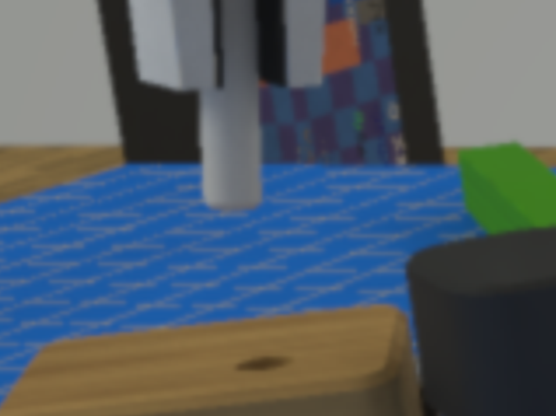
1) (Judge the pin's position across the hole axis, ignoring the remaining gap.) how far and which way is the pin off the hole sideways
1.1 mm left

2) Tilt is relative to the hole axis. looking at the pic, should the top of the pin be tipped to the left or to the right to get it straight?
left

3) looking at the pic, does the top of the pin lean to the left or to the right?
right
